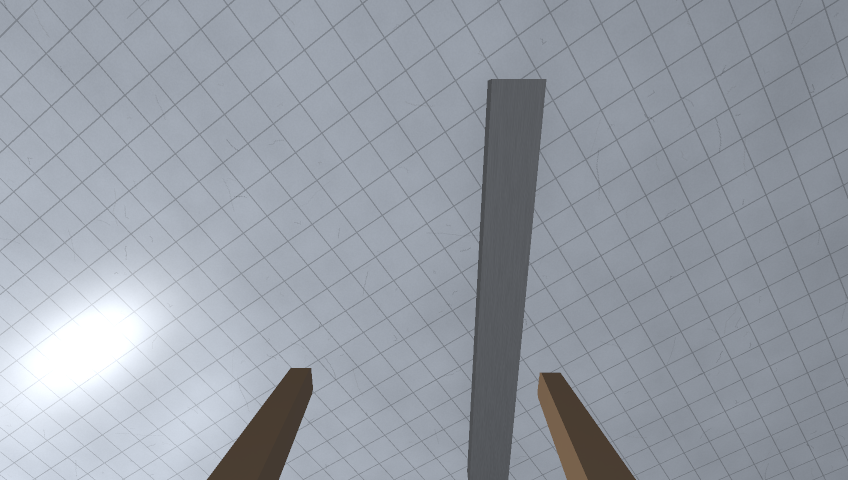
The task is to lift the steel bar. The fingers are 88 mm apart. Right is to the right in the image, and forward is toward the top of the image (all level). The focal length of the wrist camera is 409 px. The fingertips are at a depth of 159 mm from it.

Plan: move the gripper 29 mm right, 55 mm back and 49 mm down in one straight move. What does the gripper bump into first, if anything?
Nothing
